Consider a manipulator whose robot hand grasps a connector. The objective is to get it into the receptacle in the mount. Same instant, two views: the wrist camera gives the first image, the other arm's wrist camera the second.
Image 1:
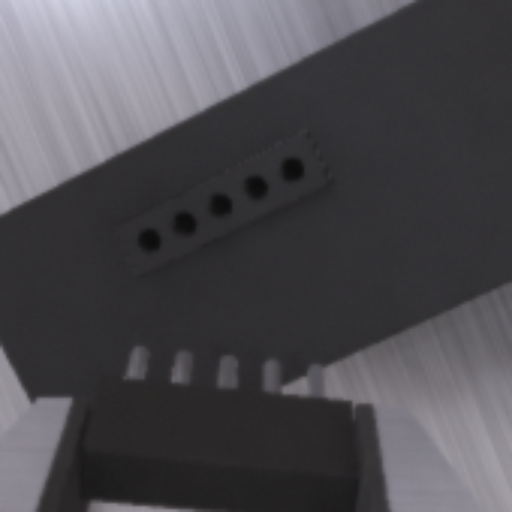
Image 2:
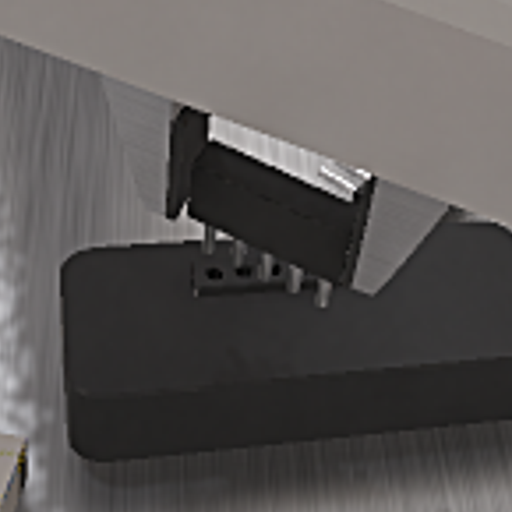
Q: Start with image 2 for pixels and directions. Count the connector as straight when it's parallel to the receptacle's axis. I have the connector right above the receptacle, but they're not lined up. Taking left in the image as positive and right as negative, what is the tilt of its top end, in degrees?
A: -3°
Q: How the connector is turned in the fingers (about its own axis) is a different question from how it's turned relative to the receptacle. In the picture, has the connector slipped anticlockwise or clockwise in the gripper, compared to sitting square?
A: clockwise
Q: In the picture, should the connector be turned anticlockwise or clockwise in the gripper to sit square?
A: anticlockwise
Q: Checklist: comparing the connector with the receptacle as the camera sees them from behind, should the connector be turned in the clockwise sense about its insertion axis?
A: No
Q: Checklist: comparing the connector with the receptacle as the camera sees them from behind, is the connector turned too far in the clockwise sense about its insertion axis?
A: Yes
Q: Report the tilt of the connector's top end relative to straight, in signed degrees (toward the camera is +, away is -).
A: +15°
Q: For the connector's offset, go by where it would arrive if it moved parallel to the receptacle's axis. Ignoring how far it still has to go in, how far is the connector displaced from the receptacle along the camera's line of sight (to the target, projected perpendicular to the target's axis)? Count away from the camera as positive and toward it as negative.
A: -16.4 mm
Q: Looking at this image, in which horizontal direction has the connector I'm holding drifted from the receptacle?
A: To the left.
